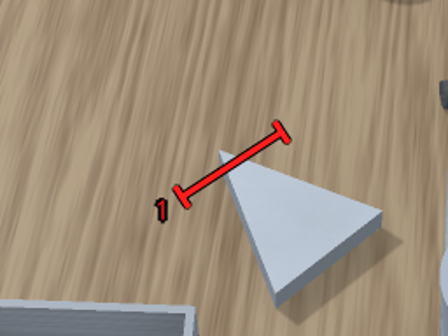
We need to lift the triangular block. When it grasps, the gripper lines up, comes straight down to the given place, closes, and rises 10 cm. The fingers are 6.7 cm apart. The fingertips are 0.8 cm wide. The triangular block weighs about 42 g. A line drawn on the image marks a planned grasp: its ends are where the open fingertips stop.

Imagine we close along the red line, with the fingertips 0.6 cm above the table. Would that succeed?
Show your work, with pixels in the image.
Open fingertips: (182, 196) and (281, 132)
Way in: clear.
The fingers overlap it by 0.9 cm from their tips.
Width at the pads: 0.8 cm
Once gripped, the pads press on it about 25° from head-on.
Weight: about 42 g
Center of mass: (291, 224), 5.0 cm horizontally from the middle of where it's gripped
The pads can hold that.
Answer: Yes
